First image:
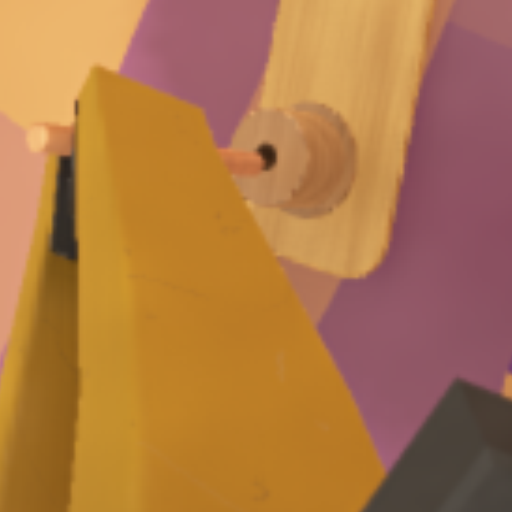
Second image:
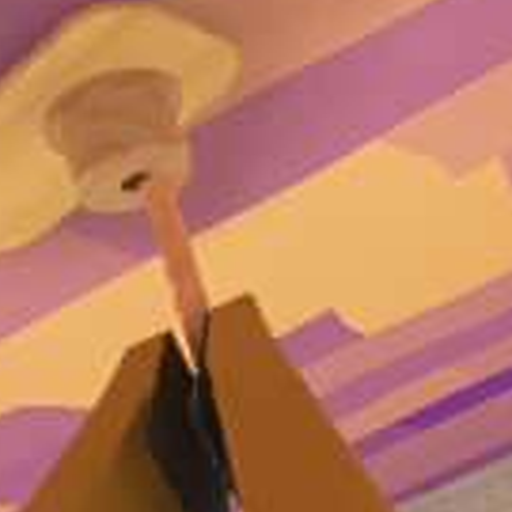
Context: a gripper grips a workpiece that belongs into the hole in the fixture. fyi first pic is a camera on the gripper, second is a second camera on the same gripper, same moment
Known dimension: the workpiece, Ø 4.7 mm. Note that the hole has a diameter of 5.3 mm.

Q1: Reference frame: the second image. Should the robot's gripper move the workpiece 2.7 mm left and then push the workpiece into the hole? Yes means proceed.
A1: No. Tilt the workpiece's back end 3° right, pivoting on its tip. Then make that move, and slide it straight in.

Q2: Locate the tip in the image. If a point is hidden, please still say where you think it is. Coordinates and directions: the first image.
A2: [255, 165]

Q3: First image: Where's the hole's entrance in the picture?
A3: [265, 156]

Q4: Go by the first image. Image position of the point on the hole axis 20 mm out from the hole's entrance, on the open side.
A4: [193, 151]

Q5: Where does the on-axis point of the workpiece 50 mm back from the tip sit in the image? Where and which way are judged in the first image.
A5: [59, 140]

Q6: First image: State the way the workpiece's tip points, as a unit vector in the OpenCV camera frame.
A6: [0.70, 0.15, 0.70]

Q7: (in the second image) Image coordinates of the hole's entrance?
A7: [136, 182]

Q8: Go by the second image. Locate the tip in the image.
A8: [154, 178]

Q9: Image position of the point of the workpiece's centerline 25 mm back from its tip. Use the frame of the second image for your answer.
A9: [198, 325]

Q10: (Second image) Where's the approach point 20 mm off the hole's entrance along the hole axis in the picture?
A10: [176, 295]

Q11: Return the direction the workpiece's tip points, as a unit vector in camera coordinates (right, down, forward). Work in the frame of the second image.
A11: [-0.29, -0.87, 0.40]

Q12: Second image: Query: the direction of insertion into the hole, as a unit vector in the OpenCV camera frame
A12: [-0.33, -0.85, 0.40]

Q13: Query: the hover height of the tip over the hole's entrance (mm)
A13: 0.2 mm

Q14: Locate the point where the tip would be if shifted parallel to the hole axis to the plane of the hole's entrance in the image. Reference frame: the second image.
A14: [154, 177]

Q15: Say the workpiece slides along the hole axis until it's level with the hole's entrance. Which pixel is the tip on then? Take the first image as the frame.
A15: [256, 165]
